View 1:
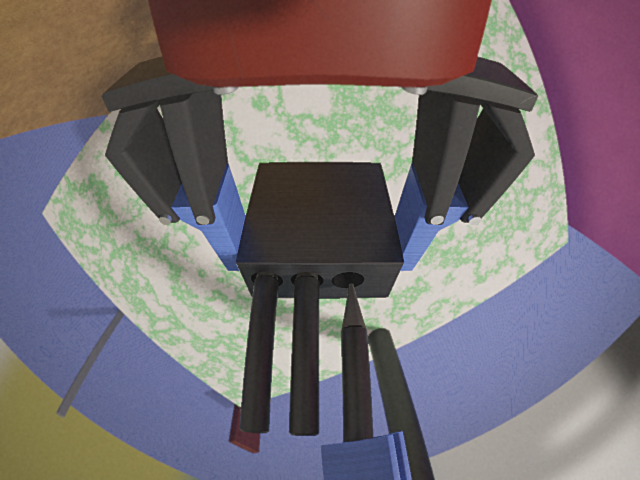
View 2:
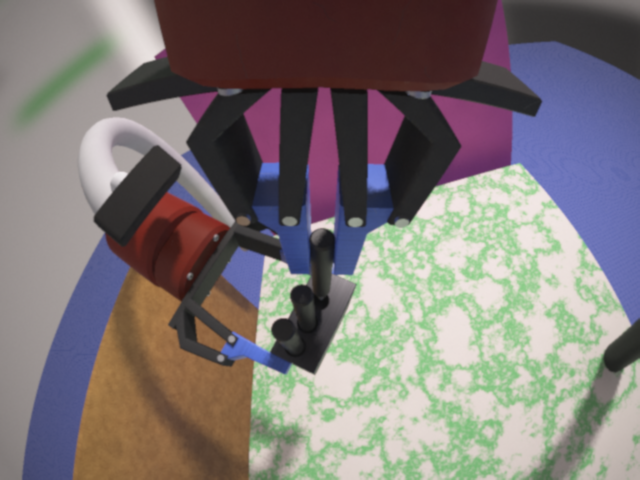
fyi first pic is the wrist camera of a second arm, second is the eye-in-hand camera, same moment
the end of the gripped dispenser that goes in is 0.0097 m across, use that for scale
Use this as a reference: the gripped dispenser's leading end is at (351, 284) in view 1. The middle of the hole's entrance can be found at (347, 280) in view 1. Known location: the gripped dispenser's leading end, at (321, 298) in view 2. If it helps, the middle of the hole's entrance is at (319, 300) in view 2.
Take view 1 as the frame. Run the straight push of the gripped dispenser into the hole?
Yes. It's lined up and straight, so slide it straight in.

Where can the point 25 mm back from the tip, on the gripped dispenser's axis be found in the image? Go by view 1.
(354, 341)

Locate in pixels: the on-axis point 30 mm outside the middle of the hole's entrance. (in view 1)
(351, 349)

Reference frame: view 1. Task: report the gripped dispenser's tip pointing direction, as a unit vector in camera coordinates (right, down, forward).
[0.00, -0.79, 0.61]

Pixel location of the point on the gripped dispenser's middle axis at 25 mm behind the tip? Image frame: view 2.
(321, 286)

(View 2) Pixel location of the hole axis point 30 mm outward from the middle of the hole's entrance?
(319, 285)

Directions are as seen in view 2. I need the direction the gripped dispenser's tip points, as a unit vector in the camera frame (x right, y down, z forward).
[0.00, 0.48, 0.88]

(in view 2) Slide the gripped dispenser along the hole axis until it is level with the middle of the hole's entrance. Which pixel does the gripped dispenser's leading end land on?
(321, 299)

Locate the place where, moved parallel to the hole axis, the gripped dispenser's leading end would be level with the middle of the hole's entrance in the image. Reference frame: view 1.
(350, 281)
